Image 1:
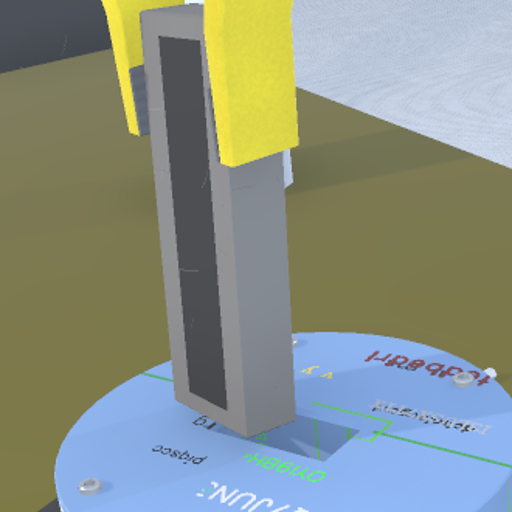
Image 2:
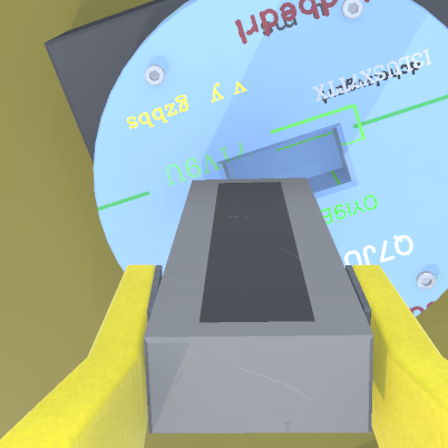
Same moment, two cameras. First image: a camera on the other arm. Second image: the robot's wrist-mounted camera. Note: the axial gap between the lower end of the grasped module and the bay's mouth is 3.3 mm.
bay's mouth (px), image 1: (285, 426)
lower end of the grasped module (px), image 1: (234, 411)
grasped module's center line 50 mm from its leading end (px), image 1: (219, 213)
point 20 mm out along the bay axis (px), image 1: (276, 353)
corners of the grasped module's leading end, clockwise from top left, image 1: (178, 401), (221, 387), (292, 421), (247, 438)
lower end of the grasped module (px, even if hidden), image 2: (249, 204)
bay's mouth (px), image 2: (287, 174)
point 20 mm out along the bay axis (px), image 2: (296, 199)
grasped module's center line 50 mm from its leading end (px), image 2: (252, 269)
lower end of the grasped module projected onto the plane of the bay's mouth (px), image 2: (249, 200)
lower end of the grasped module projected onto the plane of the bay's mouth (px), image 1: (235, 423)

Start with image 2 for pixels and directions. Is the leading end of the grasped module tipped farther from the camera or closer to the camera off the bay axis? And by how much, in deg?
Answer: farther, 6 deg

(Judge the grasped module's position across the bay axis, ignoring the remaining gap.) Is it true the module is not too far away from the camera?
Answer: No

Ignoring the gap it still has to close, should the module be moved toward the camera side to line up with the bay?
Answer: Yes

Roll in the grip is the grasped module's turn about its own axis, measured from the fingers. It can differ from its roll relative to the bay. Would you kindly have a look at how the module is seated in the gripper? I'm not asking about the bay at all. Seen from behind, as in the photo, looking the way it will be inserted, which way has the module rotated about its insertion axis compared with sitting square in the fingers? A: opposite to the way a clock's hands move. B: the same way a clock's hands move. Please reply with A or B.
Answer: A

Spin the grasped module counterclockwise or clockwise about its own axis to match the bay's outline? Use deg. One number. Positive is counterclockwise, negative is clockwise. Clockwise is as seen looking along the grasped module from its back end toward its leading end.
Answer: +17

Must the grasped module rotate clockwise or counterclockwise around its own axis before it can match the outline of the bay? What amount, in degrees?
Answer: counterclockwise, 17 deg

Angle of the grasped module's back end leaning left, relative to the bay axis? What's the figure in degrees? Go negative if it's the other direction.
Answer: +1
